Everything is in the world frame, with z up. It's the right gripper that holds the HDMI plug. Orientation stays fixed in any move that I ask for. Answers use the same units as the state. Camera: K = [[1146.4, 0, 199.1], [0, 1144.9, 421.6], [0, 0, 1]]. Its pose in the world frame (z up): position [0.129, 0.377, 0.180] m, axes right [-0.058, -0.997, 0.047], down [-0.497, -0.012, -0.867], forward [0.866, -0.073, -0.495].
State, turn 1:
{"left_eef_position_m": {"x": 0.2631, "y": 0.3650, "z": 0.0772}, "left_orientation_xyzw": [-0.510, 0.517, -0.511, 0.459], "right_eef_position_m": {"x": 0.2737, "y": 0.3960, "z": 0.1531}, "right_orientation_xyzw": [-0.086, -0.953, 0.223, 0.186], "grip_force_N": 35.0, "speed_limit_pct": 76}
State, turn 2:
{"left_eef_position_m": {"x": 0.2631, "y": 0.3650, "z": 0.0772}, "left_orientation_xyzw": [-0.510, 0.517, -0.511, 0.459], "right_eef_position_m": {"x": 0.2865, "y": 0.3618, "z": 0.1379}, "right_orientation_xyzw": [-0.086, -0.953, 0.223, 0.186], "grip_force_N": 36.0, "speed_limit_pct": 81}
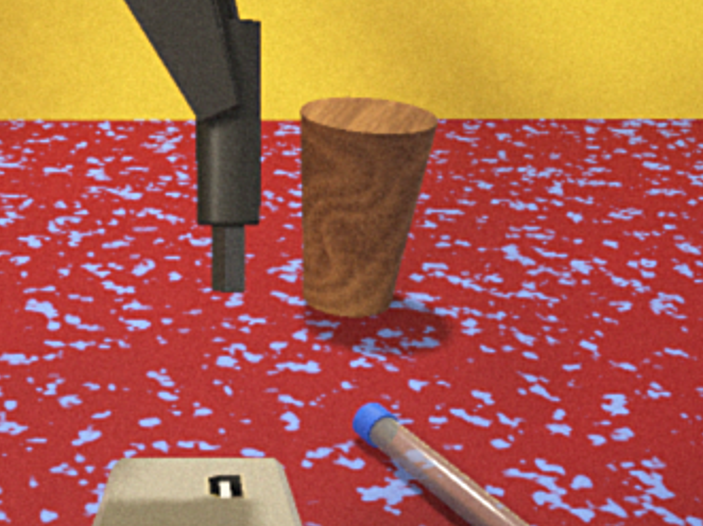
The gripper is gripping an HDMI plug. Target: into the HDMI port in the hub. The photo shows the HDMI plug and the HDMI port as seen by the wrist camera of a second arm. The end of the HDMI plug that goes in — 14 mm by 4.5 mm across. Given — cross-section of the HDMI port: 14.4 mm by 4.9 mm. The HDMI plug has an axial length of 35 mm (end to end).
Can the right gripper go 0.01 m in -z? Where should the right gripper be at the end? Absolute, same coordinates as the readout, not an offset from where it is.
{"x": 0.2865, "y": 0.3618, "z": 0.1279}
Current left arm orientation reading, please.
[-0.510, 0.517, -0.511, 0.459]
